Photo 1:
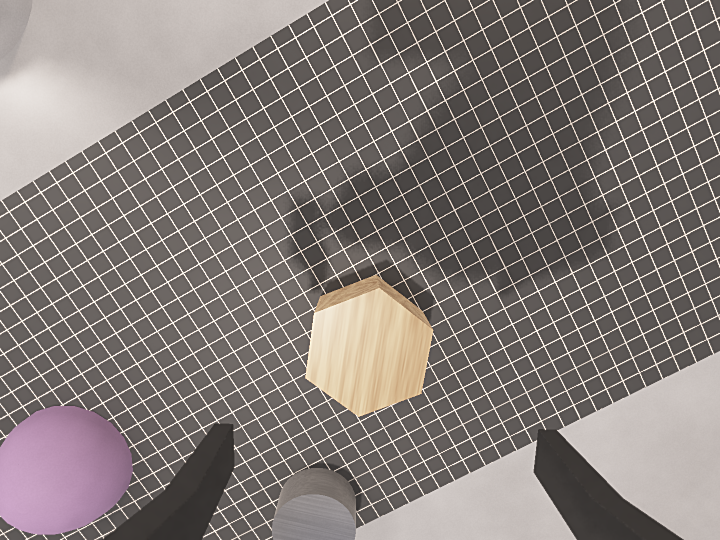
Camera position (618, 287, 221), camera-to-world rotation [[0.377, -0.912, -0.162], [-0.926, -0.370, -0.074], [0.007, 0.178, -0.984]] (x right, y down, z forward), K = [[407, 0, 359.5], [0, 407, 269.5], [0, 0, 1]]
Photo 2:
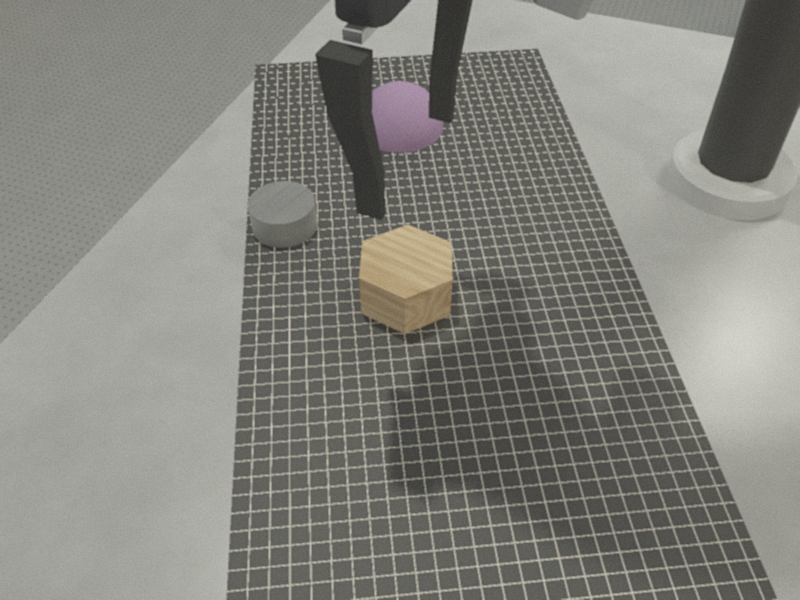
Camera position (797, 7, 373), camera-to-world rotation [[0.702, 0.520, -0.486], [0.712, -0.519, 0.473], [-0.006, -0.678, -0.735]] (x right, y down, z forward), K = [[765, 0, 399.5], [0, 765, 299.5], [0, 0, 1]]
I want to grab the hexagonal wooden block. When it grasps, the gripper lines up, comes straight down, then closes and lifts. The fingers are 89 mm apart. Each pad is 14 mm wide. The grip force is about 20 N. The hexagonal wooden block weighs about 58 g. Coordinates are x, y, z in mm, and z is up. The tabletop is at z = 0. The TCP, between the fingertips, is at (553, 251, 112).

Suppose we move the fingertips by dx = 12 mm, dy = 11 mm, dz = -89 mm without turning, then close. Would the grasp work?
Yes
